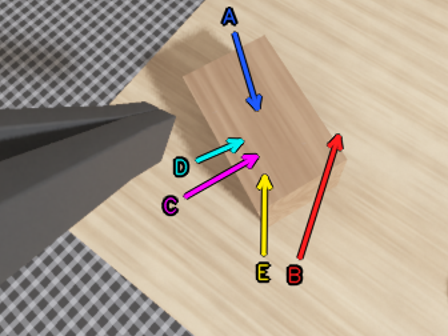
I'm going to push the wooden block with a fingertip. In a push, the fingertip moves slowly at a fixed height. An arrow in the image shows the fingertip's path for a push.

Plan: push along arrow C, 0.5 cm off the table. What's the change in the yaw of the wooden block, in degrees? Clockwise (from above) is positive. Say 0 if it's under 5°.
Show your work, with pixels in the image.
The push goes from (186, 196) to (256, 156).
In the image, it goes mostly right.
The center of mass is at (266, 135). Projected to the push's height, it's at (269, 149).
The push's line passes through the center of mass.
Pushing right, through the center of mass, slides it with almost no turn.
Answer: 0
